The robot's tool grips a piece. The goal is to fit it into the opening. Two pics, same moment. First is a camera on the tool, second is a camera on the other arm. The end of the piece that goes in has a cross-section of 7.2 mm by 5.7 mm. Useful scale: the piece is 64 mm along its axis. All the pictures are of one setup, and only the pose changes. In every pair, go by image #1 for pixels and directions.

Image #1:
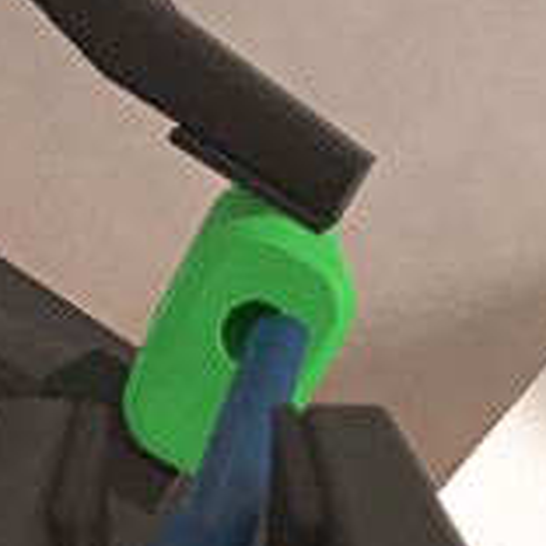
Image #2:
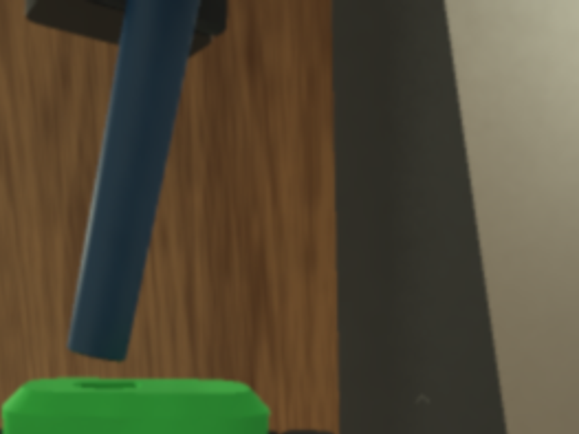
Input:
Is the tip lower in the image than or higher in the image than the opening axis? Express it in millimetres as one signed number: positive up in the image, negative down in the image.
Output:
0.0
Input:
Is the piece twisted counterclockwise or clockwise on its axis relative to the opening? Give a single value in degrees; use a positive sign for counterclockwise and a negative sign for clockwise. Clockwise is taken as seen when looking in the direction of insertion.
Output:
1
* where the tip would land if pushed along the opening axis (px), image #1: (280, 337)
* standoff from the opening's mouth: 3.2 mm

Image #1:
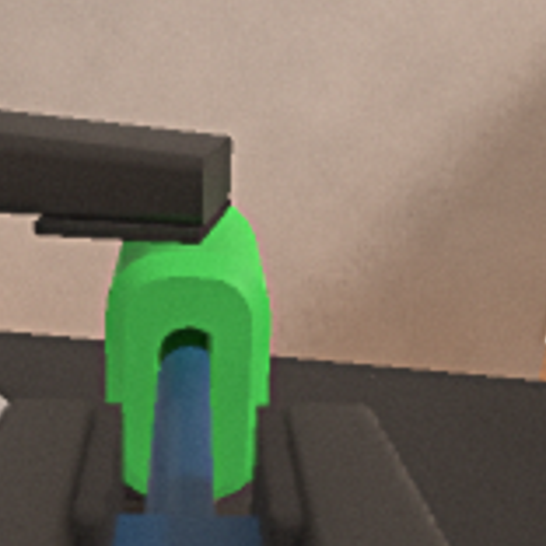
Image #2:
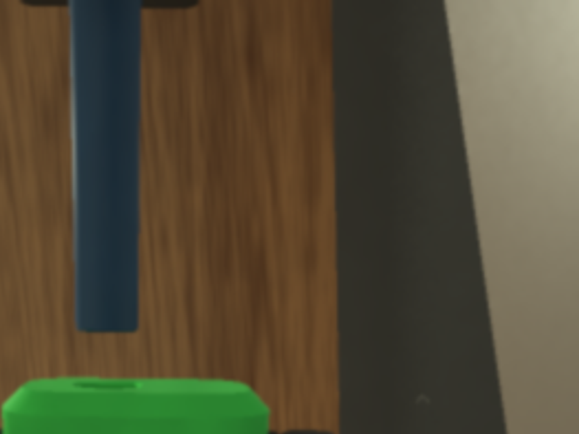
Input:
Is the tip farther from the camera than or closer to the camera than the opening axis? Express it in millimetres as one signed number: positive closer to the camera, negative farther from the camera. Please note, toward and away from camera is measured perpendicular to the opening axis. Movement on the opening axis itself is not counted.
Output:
0.0
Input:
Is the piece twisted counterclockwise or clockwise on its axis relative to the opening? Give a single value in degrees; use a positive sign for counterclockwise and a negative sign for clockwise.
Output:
0
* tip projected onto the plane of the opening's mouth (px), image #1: (190, 361)
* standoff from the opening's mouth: 6.0 mm

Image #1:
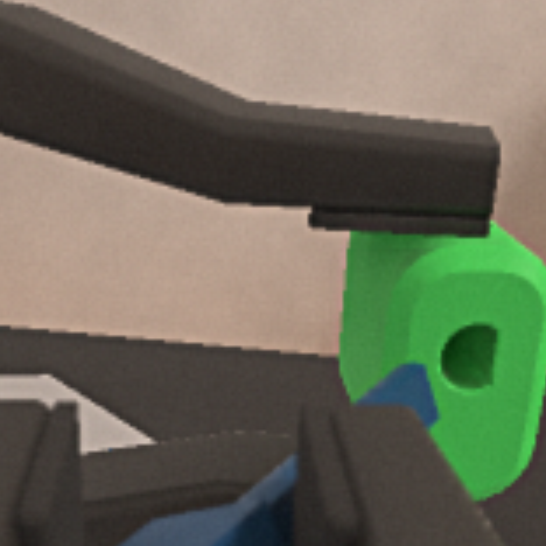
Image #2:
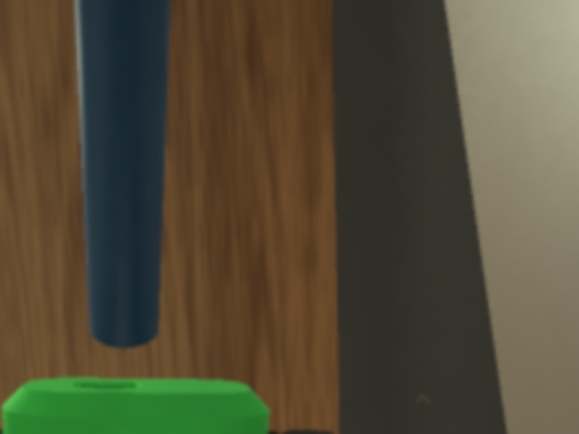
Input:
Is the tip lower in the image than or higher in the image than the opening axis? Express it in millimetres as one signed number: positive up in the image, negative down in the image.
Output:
-2.0
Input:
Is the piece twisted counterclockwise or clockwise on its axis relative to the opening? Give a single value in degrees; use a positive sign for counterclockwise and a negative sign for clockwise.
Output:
24
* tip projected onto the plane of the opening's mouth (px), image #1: (404, 375)
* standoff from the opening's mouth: 6.3 mm

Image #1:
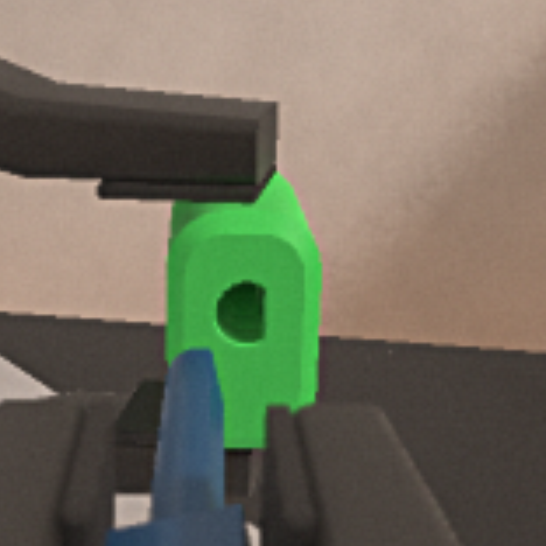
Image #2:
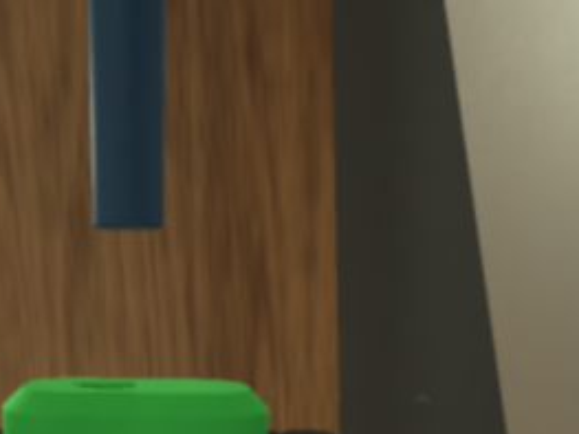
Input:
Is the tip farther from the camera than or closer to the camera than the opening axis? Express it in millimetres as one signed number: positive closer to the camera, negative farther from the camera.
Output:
-2.0
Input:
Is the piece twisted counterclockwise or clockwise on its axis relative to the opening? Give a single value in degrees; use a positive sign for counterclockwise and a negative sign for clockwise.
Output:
13
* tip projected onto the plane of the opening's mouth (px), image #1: (198, 333)
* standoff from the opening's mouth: 16.4 mm

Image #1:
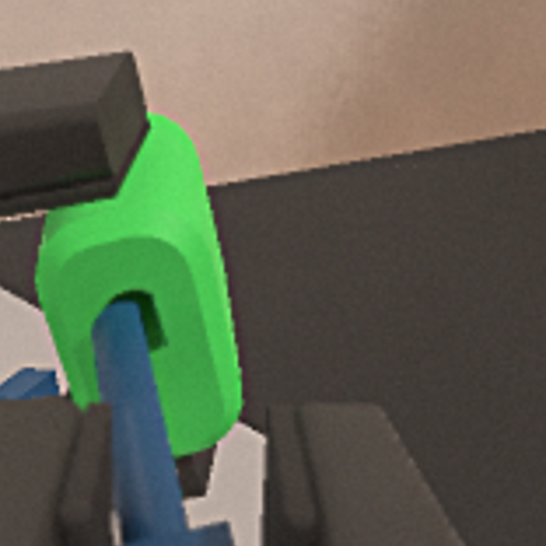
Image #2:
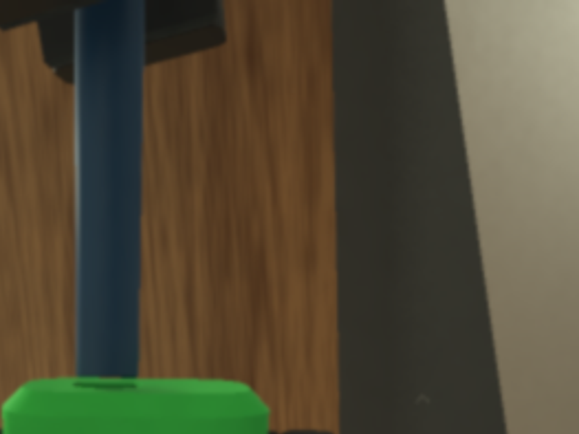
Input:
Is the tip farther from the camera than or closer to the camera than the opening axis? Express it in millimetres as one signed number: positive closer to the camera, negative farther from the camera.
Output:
-0.5
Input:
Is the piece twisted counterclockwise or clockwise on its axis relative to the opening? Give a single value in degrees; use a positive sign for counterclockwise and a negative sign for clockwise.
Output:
-2
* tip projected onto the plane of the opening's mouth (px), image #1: (124, 329)
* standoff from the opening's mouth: 0.9 mm

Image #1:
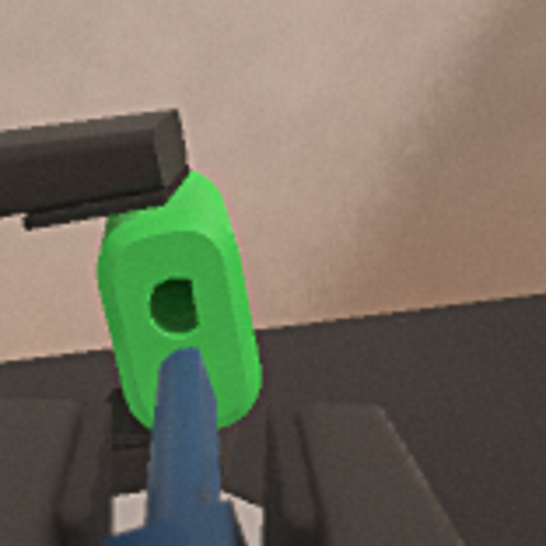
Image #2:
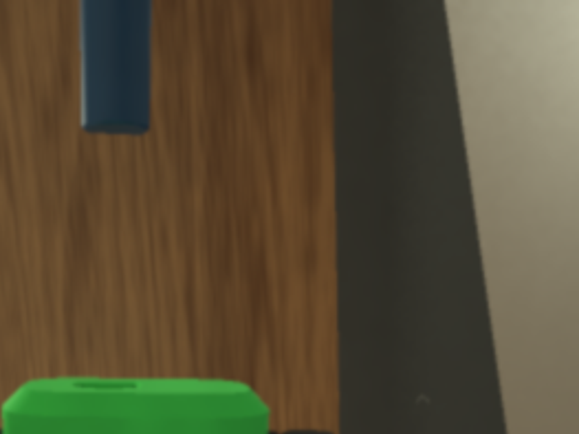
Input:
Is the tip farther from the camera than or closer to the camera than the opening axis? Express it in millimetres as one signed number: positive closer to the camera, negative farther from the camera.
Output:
-0.9
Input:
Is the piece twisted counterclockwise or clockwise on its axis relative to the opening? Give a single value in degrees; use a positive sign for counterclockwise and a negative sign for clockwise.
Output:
7
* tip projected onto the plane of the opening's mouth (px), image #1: (184, 313)
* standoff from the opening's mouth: 26.6 mm
